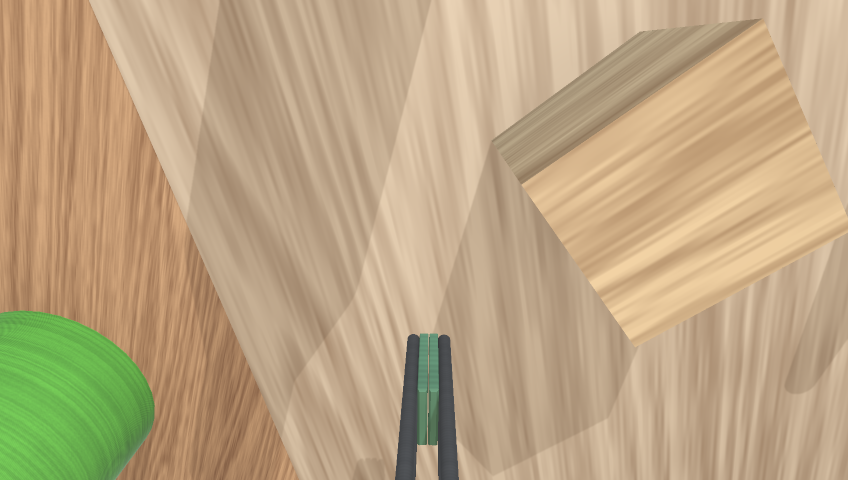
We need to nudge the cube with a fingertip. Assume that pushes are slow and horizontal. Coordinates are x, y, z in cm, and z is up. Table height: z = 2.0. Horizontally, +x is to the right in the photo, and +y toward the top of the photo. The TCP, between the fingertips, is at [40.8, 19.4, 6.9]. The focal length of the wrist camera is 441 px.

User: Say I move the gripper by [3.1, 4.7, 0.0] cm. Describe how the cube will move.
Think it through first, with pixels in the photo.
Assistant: The push goes from [428, 358] to [567, 190].
In the photo, it goes mostly up.
The center of mass is at [637, 176]. Projected to the push's height, it's at [679, 201].
The push's line passes left of the center of mass.
Pushing up, left of the center of mass, turns it clockwise.
Answer: It slides, and turns clockwise by about 20° (seen from above).

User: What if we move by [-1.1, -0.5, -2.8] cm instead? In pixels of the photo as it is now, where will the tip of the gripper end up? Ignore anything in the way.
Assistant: [396, 315]

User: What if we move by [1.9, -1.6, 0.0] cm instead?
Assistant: [494, 406]

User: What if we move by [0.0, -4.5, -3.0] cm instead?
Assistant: [428, 405]

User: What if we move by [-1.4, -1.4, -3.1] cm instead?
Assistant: [388, 334]

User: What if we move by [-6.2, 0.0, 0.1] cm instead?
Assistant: [199, 358]

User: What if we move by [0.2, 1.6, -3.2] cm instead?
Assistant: [435, 254]

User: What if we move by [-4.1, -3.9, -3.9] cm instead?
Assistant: [322, 374]
